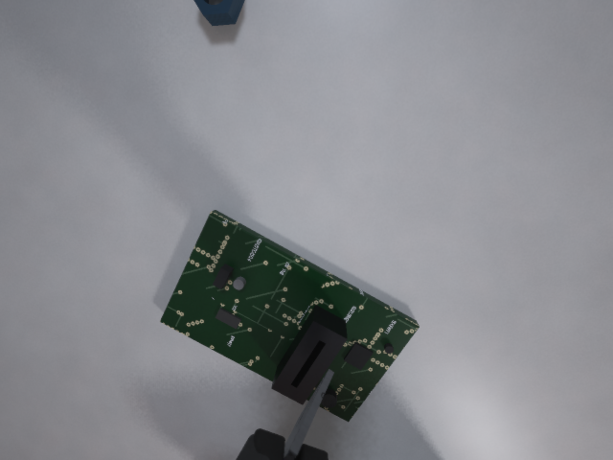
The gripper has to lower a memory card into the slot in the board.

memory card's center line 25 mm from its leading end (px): x=286, y=456
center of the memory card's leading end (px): x=316, y=393
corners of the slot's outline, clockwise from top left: x=319, y=340, x=326, y=343, x=296, y=388, x=290, y=384

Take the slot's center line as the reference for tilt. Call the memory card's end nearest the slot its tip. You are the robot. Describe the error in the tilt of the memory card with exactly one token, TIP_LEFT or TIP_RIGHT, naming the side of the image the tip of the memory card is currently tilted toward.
TIP_RIGHT

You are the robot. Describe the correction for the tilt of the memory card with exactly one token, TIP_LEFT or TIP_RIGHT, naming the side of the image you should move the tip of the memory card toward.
TIP_LEFT
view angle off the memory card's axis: 44 degrees
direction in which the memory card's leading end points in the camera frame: [0.36, -0.17, 0.92]
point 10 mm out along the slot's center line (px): x=305, y=382
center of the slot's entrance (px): x=307, y=364
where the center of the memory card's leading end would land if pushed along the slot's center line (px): x=319, y=362

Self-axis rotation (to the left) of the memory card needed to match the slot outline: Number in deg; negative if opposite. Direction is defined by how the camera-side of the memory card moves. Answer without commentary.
-3

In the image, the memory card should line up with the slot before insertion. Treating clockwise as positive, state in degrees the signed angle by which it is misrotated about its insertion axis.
-3°
